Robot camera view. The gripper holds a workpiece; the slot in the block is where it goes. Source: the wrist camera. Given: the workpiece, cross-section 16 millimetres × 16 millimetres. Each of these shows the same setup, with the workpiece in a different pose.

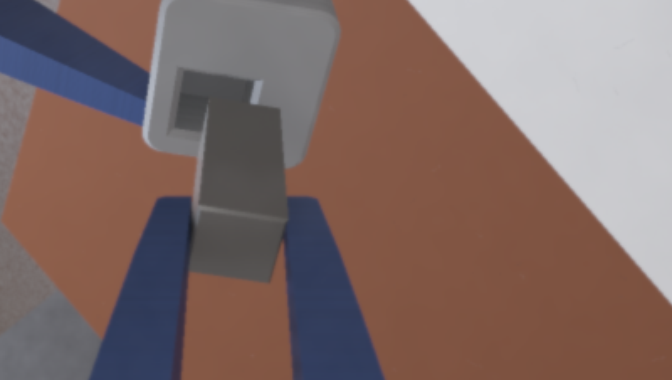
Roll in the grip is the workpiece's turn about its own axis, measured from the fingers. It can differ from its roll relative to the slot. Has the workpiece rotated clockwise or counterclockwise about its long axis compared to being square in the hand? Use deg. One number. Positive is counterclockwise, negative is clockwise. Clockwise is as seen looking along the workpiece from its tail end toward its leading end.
-10

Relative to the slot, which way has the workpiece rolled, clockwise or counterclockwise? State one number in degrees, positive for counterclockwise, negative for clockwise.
0

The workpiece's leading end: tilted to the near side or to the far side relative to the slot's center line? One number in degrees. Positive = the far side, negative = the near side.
1

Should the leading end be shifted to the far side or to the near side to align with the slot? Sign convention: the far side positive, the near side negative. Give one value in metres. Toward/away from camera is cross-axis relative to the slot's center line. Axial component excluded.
-0.0012

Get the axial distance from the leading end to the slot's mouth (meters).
0.0064

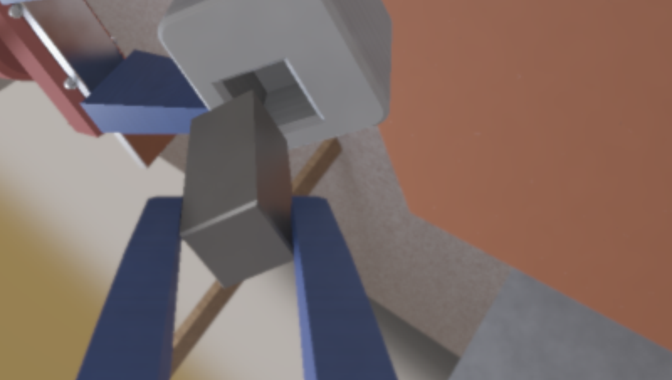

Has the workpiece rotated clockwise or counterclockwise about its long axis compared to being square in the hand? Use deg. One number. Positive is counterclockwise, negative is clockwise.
30

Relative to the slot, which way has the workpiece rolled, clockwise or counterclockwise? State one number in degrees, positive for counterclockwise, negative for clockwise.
0

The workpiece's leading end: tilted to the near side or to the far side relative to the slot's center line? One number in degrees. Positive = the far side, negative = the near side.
9

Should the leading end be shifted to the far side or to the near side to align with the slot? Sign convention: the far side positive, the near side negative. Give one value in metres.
-0.0042

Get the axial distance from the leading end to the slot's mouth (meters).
0.0067

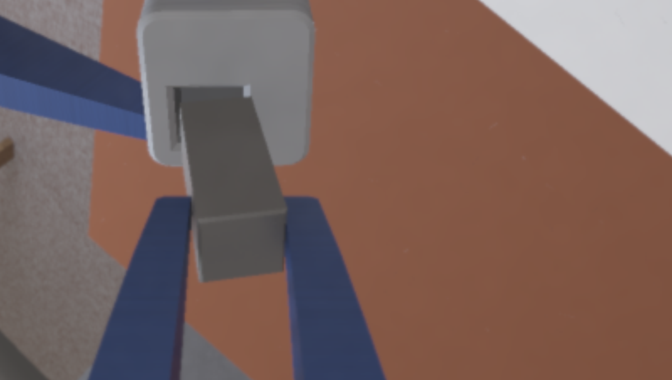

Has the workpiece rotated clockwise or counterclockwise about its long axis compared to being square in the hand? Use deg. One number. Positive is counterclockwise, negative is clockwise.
0

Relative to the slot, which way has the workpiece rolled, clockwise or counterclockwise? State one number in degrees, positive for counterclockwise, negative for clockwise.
-1

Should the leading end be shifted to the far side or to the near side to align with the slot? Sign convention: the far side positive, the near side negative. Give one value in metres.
0.0052

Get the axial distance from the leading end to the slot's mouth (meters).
0.0098

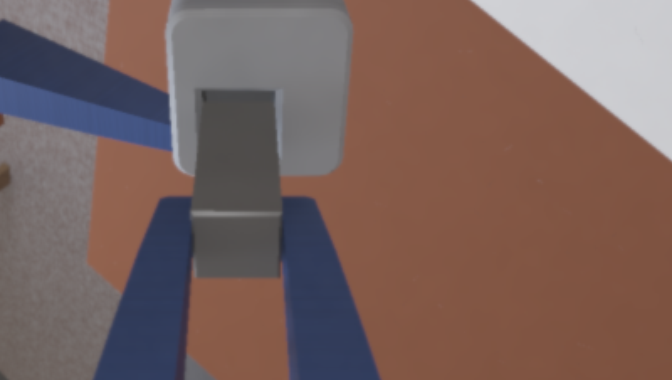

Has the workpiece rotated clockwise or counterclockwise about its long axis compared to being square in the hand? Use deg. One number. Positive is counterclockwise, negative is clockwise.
0

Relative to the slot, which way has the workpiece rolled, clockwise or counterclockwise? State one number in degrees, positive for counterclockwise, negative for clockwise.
0

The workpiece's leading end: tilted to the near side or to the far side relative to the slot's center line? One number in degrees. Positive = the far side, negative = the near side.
0

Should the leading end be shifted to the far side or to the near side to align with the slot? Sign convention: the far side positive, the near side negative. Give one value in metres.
0.0002

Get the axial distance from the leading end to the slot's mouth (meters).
0.0021

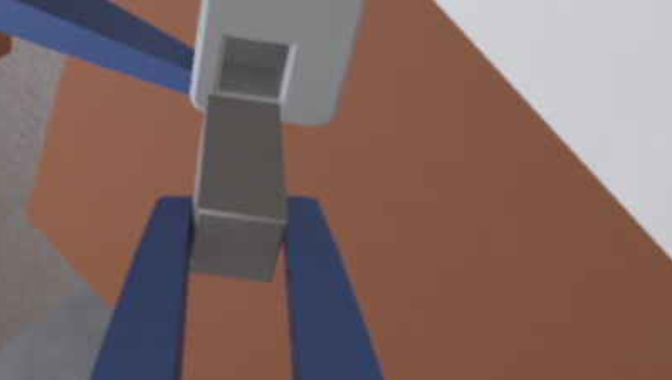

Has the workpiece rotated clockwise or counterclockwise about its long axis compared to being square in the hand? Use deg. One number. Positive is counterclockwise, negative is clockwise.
-9

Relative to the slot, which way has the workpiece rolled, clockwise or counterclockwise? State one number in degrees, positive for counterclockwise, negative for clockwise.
-1

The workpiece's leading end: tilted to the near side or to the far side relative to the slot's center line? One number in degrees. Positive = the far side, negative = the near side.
-1

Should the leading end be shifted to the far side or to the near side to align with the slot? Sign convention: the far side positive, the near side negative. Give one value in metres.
0.0019

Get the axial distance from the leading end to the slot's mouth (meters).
0.0267
